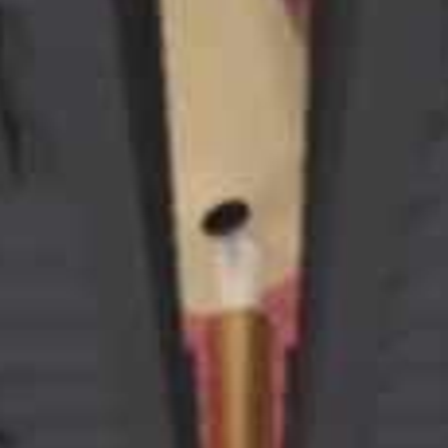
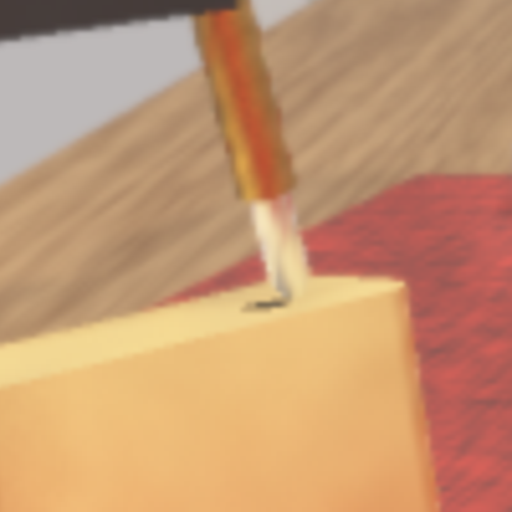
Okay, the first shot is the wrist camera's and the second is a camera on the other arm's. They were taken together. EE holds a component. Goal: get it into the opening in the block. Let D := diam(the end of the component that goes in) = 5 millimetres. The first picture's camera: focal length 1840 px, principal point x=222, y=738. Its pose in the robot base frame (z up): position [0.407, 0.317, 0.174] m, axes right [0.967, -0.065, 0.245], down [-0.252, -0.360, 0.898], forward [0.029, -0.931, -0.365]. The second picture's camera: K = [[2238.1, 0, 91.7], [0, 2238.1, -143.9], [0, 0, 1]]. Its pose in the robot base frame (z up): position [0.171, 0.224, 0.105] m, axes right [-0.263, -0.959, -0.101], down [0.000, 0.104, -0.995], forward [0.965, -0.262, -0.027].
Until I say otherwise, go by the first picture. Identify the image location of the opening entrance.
x=225, y=218

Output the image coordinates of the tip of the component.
x=238, y=242

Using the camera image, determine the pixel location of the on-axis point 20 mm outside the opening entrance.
x=284, y=353

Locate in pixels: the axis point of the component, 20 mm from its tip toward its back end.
x=240, y=364

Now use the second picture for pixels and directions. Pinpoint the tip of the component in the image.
x=294, y=292

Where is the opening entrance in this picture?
x=265, y=305

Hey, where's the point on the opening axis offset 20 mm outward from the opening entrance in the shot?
x=240, y=142

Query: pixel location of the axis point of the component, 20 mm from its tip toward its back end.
x=257, y=149

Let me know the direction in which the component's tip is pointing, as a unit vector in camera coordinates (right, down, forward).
[0.25, 0.92, 0.30]

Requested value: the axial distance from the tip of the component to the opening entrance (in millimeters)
1

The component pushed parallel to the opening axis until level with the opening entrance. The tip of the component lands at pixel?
x=295, y=298

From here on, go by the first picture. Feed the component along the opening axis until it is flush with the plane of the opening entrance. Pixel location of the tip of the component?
x=236, y=238

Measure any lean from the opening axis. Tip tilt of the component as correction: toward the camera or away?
As correction, the tip should be tilted 15° toward the camera.

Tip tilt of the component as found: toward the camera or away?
As found, the tip is tilted 15° away from the camera.

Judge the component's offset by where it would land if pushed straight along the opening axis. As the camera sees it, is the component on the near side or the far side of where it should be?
the far side

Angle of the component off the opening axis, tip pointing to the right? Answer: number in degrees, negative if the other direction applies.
15

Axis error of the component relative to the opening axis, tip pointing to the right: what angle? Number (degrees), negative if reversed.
15

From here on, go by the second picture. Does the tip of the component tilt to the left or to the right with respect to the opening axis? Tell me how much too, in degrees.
5° right

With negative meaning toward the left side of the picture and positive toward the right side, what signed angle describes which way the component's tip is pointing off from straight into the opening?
+5°
